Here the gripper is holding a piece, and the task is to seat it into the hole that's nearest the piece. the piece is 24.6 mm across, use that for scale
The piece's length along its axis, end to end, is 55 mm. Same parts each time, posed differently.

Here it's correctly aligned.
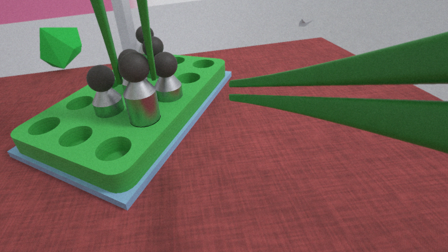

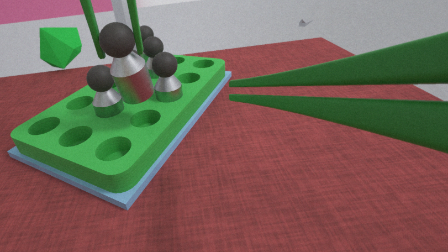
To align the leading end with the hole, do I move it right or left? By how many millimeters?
Right, 1.1 mm
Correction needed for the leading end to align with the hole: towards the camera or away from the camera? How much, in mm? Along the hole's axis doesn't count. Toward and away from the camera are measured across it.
Away, 4.3 mm
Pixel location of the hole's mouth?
(145, 118)
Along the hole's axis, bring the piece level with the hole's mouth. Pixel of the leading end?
(144, 121)

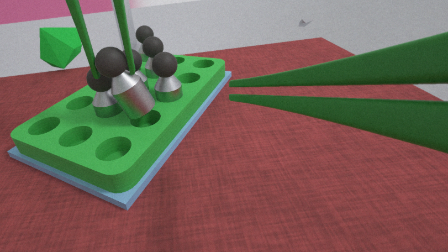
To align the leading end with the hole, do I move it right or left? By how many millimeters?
Right, 1.3 mm
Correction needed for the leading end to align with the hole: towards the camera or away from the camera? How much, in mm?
Towards, 1.7 mm
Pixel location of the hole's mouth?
(145, 118)
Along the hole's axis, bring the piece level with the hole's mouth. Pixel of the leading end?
(143, 117)

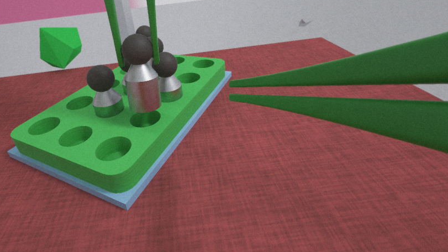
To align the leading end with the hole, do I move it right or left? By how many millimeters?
Left, 2.2 mm
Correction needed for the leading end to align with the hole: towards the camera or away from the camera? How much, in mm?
Away, 2.3 mm
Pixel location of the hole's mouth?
(145, 118)
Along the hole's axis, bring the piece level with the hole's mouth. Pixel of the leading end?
(148, 118)

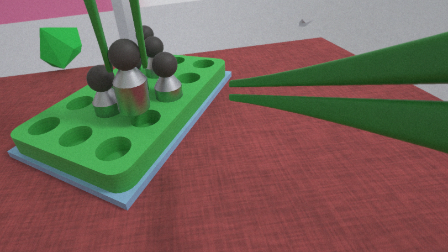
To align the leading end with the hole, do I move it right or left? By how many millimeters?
Right, 6.3 mm
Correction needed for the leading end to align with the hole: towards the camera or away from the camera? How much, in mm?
Towards, 1.9 mm
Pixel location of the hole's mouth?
(145, 118)
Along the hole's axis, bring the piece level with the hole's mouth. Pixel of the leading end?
(137, 118)

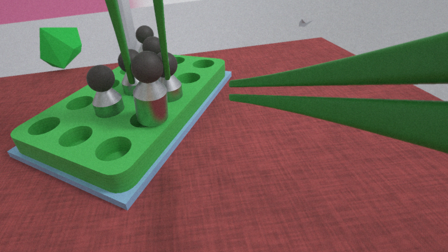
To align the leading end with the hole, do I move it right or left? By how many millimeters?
Left, 5.9 mm
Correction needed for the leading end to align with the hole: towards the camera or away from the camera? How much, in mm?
Away, 4.3 mm
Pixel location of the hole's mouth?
(145, 118)
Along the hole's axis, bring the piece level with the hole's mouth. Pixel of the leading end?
(153, 119)

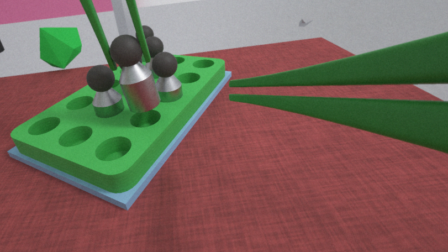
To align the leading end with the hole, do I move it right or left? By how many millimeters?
Left, 2.1 mm
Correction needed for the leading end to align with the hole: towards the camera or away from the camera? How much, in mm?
Away, 2.0 mm
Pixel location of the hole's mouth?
(145, 118)
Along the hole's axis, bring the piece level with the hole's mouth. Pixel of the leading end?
(148, 118)

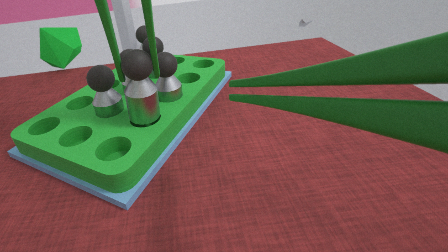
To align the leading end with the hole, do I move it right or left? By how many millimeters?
0.0 mm
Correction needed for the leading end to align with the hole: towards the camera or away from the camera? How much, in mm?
0.0 mm
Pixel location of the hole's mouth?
(145, 118)
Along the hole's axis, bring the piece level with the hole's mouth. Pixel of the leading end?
(145, 118)
